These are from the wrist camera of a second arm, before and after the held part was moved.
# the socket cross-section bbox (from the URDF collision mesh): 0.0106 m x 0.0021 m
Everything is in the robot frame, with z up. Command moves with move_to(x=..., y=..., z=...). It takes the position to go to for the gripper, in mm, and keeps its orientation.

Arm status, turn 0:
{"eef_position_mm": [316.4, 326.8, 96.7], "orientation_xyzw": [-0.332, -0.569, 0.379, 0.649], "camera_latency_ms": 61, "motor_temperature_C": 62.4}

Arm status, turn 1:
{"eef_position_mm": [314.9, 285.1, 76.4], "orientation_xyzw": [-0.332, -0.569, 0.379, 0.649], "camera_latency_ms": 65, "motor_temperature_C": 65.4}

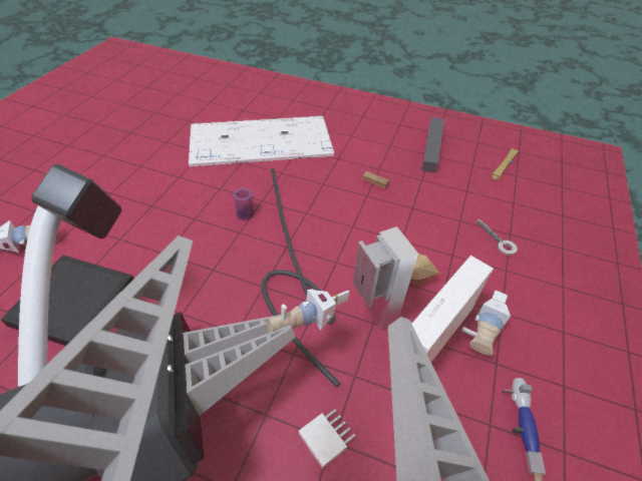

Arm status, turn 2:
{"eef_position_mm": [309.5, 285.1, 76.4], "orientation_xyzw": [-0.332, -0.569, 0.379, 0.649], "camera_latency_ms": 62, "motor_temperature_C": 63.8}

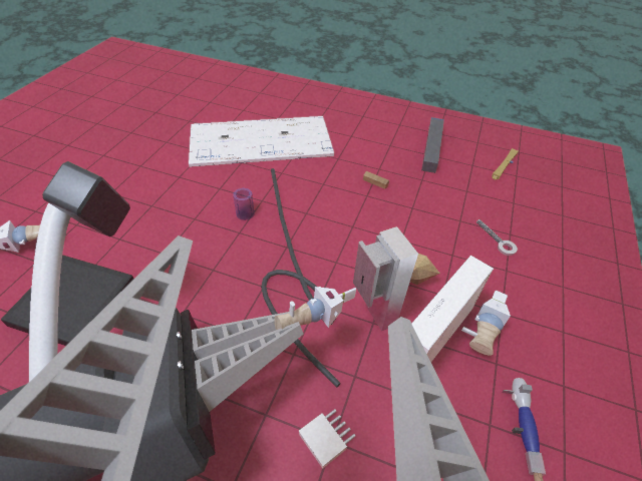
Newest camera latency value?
62 ms
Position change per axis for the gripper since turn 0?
[-6.9, -41.7, -20.3]
